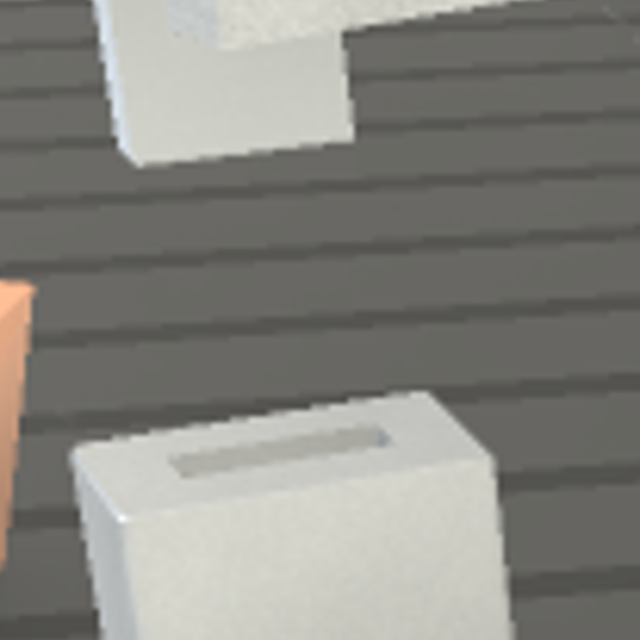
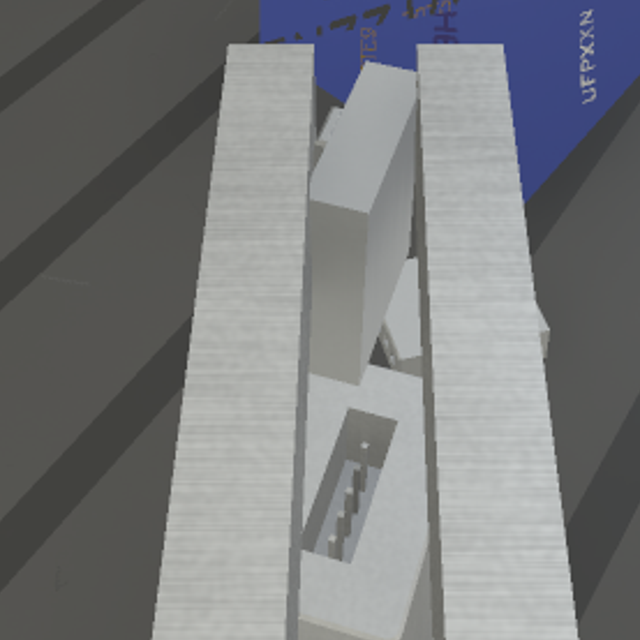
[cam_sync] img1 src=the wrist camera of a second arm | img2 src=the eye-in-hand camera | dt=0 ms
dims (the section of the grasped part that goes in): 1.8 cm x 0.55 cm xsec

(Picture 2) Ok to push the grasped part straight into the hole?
Yes. It's lined up and straight, so slide it straight in.
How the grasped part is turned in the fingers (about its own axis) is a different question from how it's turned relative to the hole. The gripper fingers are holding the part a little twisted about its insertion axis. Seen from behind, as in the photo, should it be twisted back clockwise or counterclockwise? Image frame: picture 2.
Counterclockwise
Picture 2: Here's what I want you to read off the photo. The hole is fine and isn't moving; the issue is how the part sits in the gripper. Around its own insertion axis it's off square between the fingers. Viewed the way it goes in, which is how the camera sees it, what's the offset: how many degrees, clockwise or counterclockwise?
16 degrees clockwise
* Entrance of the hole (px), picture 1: (281, 450)
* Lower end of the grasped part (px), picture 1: (237, 146)
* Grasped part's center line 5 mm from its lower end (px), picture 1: (228, 85)
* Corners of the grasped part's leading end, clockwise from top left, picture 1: (118, 151), (336, 125), (354, 141), (134, 168)
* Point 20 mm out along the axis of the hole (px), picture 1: (248, 223)
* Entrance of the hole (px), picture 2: (349, 481)
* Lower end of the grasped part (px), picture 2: (358, 310)
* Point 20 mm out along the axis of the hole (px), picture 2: (355, 354)
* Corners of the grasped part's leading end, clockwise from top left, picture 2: (358, 239), (409, 252), (359, 388), (303, 373)
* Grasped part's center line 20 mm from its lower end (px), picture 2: (366, 156)
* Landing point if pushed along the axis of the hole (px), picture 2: (350, 481)
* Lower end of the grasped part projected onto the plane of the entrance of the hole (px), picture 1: (281, 450)
